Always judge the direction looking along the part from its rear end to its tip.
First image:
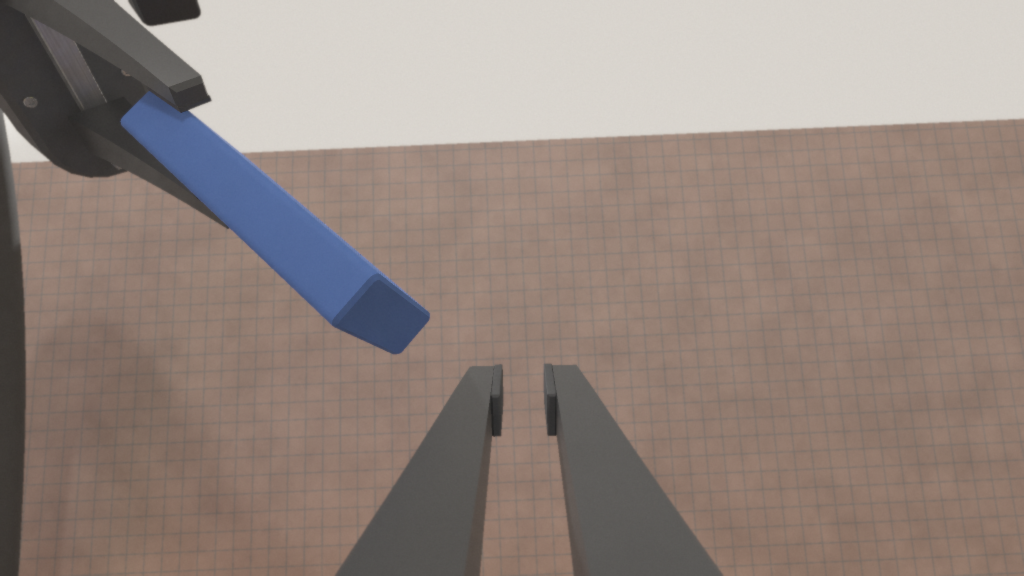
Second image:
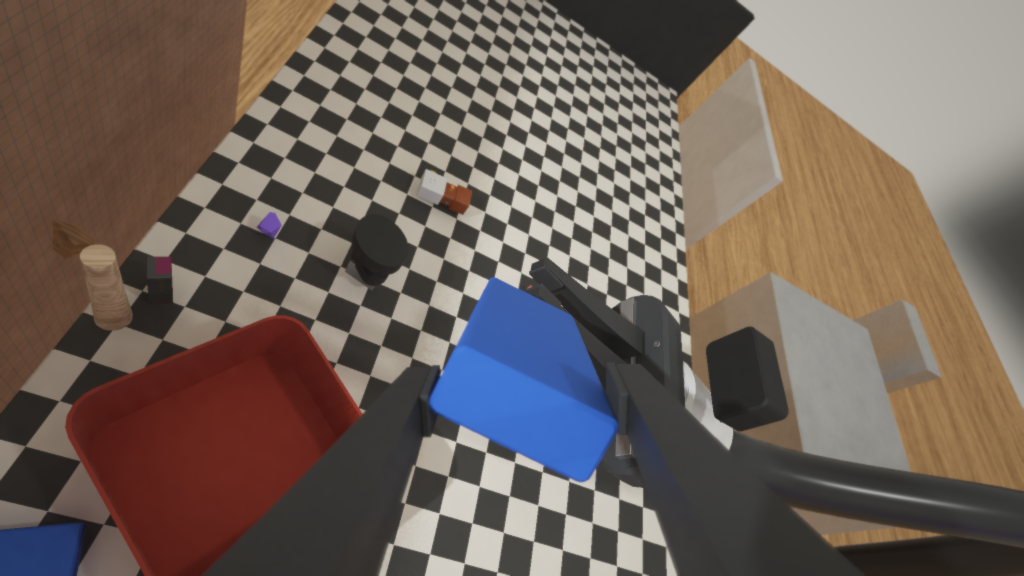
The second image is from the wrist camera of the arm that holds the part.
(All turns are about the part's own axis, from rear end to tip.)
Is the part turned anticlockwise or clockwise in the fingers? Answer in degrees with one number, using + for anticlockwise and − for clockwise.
-28.0
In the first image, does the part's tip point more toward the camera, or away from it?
Toward
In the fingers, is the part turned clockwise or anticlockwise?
Clockwise
